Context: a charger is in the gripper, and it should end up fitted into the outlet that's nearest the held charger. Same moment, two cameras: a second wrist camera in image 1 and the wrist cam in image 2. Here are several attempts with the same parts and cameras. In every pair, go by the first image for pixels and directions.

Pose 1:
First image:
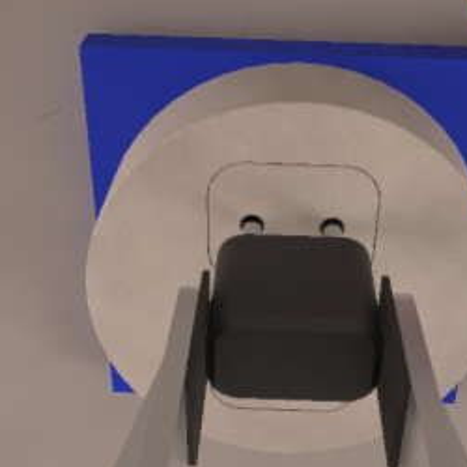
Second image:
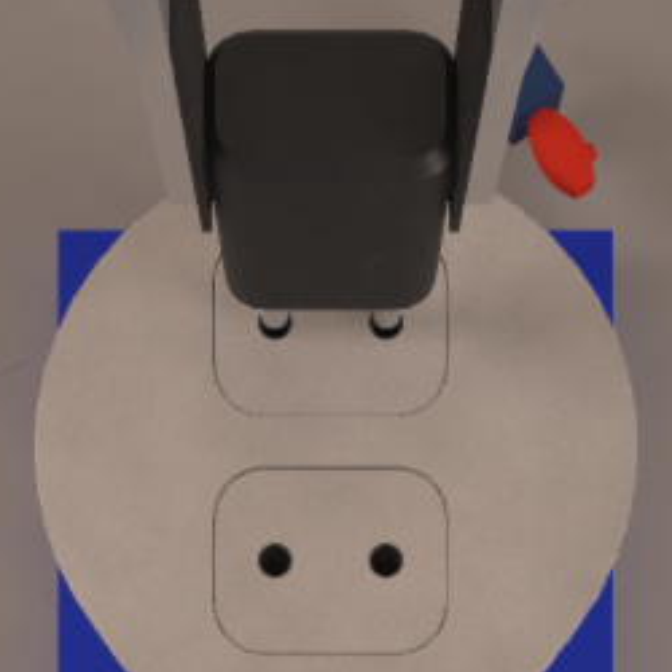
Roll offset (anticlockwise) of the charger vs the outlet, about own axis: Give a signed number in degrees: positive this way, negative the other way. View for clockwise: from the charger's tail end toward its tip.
0

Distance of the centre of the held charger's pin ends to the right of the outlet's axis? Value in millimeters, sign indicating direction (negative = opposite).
0.0

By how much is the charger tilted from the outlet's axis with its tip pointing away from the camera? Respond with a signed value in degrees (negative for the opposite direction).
0

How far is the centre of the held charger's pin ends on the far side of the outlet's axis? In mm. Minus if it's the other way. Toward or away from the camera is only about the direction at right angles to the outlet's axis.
0.0
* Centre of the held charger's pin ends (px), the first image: x=292, y=230
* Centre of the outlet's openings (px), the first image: x=292, y=227

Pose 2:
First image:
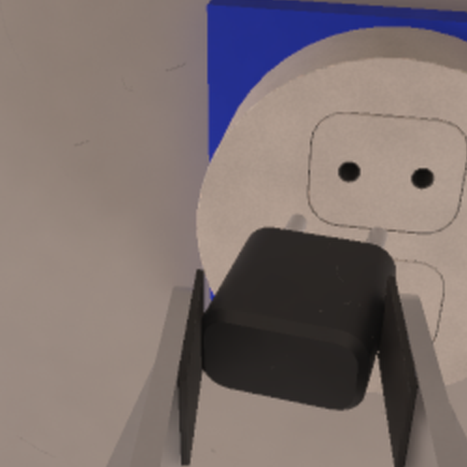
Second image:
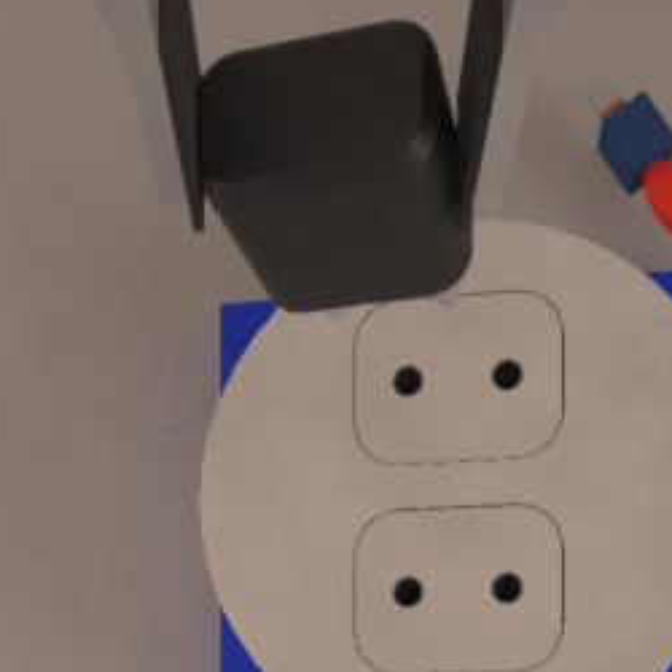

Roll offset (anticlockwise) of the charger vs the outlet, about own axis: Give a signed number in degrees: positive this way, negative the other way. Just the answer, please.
0

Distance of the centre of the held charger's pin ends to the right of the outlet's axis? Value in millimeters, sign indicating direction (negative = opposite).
-9.9

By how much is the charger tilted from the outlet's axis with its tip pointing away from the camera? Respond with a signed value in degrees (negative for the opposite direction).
-3

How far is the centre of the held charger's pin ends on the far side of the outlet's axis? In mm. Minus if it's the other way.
0.9
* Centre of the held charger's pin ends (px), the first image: x=338, y=227
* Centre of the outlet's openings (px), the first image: x=385, y=175
